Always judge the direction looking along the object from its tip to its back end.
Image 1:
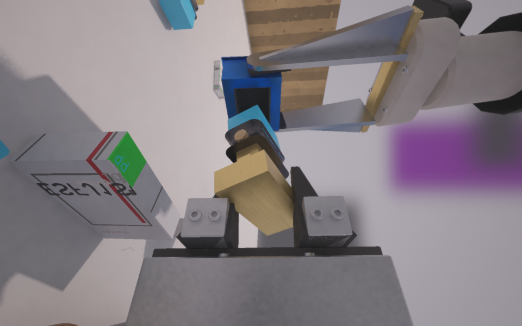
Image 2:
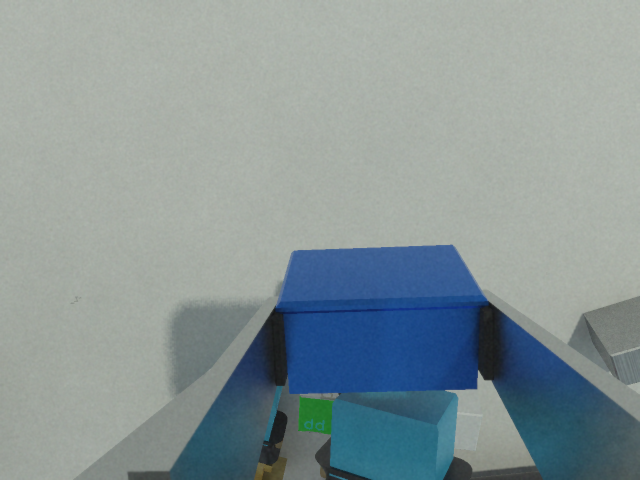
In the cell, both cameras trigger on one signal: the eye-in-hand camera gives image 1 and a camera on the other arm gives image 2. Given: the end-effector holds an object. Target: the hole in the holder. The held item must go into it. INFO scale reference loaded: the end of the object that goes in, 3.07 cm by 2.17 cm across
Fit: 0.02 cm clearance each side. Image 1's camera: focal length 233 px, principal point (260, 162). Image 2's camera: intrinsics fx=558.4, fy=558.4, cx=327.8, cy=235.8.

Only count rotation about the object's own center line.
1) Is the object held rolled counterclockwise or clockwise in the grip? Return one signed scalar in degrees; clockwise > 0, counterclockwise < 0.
25

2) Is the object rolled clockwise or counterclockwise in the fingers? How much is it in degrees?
clockwise, 25°
